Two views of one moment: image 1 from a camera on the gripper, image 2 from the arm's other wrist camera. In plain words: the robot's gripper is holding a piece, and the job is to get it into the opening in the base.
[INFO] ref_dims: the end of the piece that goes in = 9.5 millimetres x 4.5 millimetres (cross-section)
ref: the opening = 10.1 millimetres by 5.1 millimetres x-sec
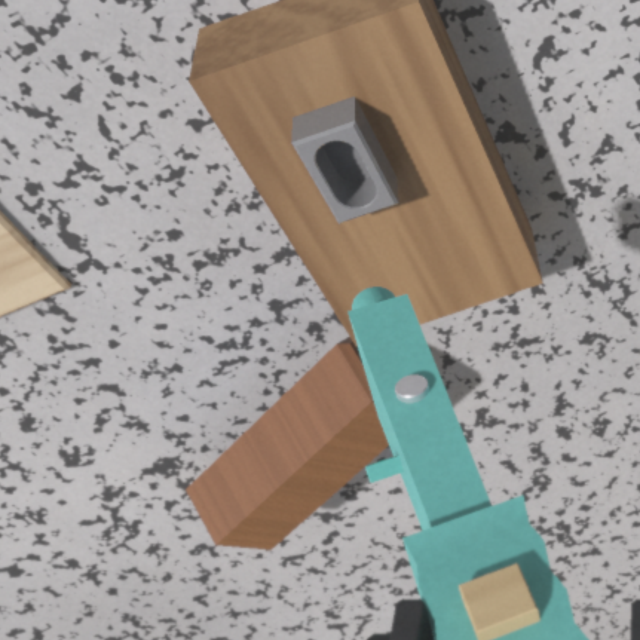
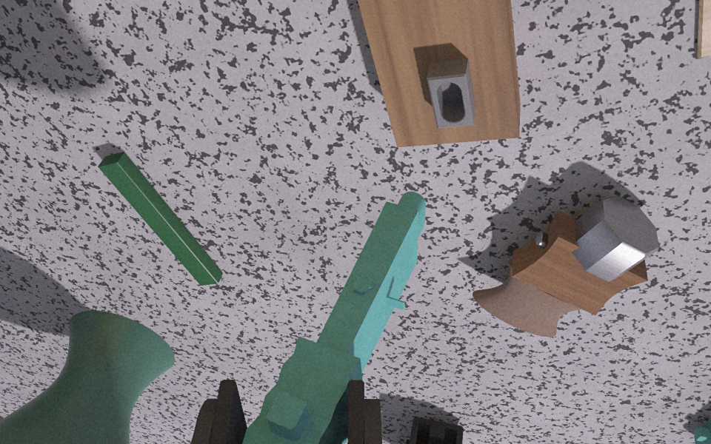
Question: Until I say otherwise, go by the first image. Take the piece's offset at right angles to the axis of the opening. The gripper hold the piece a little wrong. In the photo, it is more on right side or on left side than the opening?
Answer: Right side
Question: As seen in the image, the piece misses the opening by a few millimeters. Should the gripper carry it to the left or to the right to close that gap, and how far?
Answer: To the left, 3 mm
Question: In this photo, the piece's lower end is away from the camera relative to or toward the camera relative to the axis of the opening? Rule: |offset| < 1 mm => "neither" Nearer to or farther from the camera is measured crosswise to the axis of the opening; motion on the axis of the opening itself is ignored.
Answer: toward
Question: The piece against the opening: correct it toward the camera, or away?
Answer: away
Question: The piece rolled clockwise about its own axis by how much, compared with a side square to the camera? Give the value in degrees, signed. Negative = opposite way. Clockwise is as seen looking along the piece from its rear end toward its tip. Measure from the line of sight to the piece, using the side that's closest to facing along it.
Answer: 5
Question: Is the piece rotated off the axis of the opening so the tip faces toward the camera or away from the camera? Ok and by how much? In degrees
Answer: away, 5°
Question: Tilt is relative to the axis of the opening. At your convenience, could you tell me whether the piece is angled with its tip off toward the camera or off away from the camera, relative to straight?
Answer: Away
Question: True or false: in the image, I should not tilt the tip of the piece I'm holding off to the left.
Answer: True
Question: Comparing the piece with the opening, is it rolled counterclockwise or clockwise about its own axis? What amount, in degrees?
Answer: clockwise, 12°
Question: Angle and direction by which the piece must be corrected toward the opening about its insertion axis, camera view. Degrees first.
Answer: 12° counterclockwise
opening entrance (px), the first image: (346, 175)
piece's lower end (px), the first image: (378, 322)
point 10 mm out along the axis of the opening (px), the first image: (347, 224)
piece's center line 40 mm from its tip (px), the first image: (497, 623)
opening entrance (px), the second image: (450, 103)
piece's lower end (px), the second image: (414, 209)
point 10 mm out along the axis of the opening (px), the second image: (445, 132)
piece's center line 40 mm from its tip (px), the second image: (318, 401)
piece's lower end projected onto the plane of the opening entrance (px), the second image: (433, 109)
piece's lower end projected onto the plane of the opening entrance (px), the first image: (372, 157)
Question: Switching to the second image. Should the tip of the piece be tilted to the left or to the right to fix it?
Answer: The tip should be tilted to the left.
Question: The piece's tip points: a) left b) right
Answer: b
